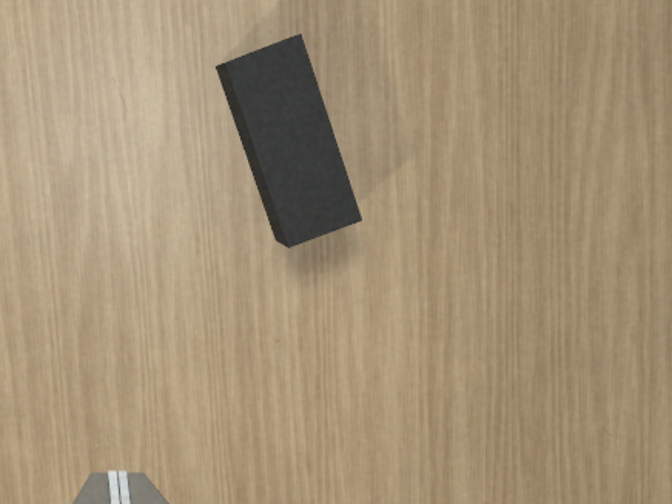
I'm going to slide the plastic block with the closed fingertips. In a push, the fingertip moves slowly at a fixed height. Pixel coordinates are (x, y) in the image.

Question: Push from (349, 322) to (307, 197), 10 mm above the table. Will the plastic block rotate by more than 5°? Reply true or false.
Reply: false

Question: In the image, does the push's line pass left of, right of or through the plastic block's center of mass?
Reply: Through it

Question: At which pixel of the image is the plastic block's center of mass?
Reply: (287, 142)

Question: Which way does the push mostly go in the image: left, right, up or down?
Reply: up
